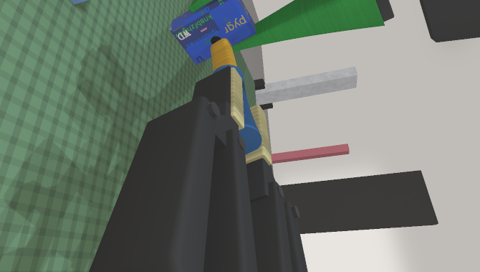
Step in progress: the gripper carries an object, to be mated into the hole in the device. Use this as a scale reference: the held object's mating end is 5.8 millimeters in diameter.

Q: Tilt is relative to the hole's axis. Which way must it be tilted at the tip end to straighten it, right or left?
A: right
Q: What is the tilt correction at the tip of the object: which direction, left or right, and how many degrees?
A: Right, 6.8°
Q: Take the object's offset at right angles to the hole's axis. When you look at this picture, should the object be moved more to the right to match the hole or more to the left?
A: left
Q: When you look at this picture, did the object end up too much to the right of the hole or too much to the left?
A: right
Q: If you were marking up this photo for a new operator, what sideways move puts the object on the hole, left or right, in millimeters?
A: Left, 2 mm
